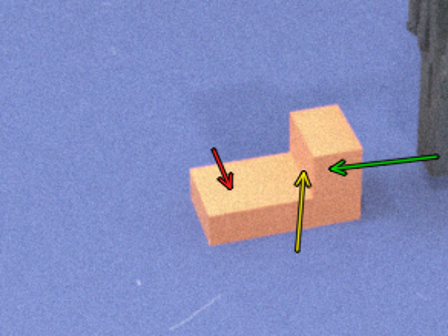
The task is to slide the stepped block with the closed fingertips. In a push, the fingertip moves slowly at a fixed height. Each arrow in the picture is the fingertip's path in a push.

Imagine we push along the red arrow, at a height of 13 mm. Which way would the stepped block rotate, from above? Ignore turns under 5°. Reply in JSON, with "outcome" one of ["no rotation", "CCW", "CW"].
{"outcome": "CCW"}
